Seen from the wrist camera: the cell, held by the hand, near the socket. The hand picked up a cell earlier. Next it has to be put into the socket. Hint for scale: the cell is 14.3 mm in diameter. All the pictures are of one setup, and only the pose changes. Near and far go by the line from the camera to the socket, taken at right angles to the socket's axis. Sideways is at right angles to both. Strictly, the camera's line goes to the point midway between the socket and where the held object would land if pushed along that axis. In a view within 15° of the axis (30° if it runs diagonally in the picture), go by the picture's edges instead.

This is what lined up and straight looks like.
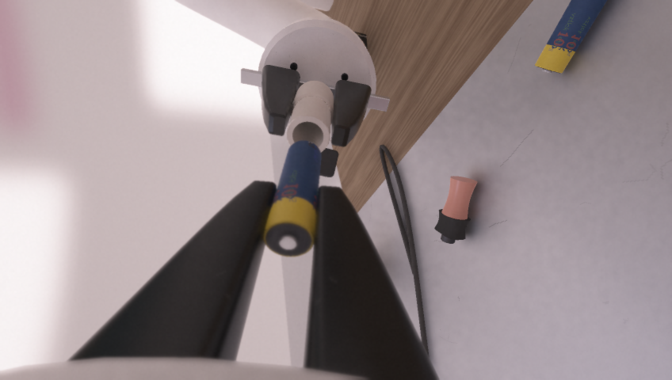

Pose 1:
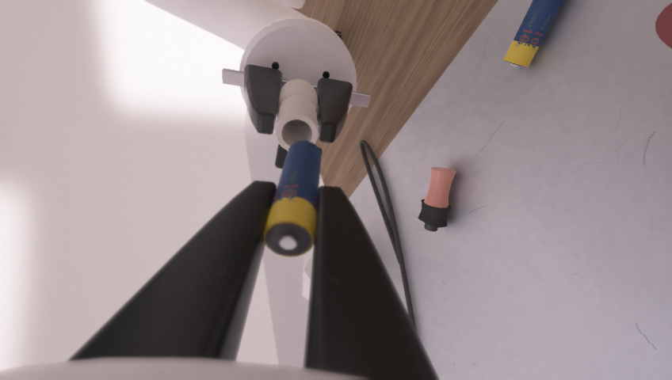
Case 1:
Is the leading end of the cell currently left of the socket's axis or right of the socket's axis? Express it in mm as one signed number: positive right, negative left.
4
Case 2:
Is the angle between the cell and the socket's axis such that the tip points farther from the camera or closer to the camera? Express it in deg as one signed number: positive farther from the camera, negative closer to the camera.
0.0
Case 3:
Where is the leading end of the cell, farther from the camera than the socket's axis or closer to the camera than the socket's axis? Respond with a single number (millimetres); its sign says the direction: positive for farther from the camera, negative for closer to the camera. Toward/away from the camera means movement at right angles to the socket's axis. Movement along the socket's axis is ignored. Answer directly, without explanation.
-1
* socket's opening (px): [297, 134]
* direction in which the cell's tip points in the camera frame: [0.00, -0.57, 0.82]

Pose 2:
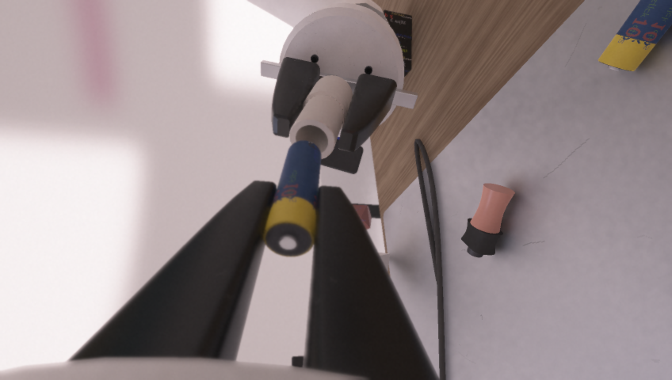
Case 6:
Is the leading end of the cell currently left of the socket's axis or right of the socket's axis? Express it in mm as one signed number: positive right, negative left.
0
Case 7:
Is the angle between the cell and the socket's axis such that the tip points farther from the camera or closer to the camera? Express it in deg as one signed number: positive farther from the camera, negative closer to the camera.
7.3
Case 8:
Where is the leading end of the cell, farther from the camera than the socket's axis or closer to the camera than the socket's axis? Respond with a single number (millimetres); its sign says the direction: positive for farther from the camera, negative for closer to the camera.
2
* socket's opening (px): [311, 140]
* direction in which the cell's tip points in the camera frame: [0.00, -0.57, 0.82]

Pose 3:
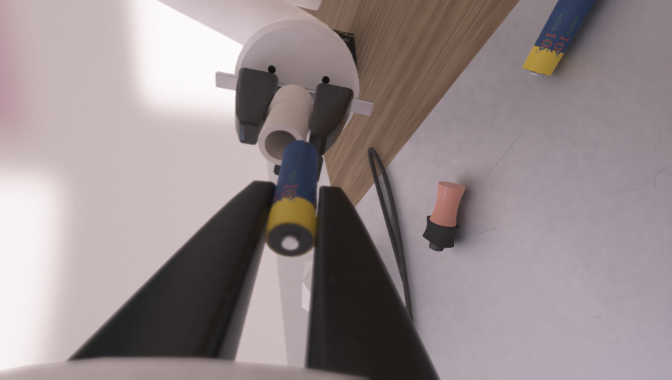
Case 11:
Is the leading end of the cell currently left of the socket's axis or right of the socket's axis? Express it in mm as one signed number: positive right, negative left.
9
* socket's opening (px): [281, 145]
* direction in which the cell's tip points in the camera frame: [-0.04, -0.58, 0.81]

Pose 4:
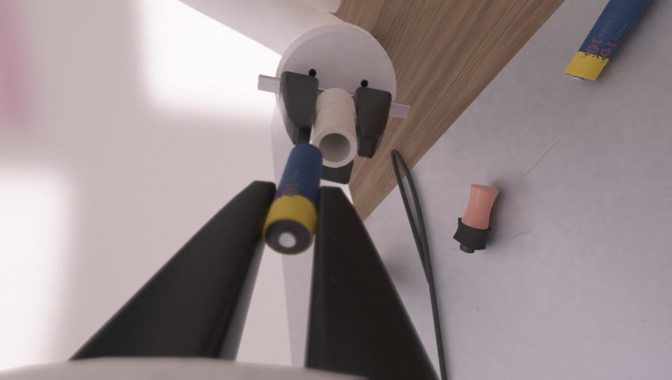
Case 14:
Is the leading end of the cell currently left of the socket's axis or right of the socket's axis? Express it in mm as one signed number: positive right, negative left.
-12
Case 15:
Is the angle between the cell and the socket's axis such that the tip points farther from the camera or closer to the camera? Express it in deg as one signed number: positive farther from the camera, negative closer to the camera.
2.5
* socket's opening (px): [334, 148]
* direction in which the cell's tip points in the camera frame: [0.02, -0.54, 0.84]

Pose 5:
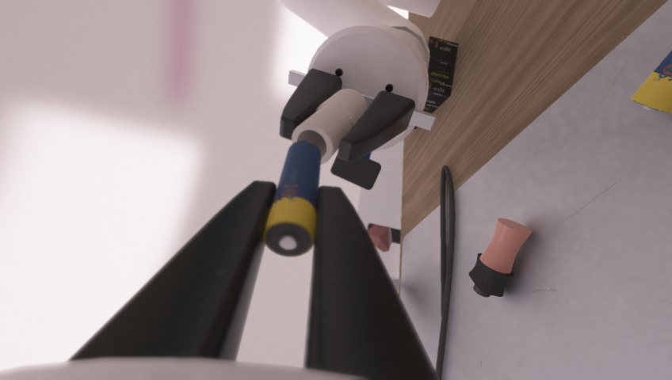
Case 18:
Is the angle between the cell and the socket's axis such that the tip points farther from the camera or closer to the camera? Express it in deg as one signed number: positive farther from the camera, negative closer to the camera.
13.8
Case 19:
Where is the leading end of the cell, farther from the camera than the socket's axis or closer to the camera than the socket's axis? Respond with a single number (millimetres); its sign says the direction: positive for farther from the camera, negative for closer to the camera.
-3
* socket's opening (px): [311, 145]
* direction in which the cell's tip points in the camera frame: [0.00, -0.57, 0.82]

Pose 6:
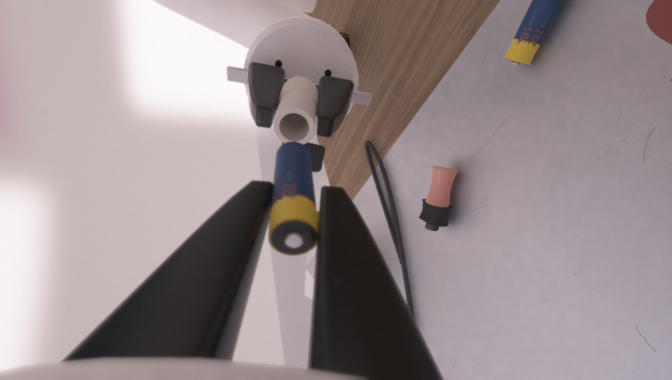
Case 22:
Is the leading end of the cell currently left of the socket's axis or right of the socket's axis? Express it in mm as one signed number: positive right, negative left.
2
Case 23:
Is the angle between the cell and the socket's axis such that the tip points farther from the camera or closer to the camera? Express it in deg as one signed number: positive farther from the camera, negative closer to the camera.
1.7
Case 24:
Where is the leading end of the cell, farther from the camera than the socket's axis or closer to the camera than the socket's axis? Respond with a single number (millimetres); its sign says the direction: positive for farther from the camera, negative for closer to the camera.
1
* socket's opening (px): [294, 127]
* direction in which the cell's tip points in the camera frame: [-0.13, -0.55, 0.82]
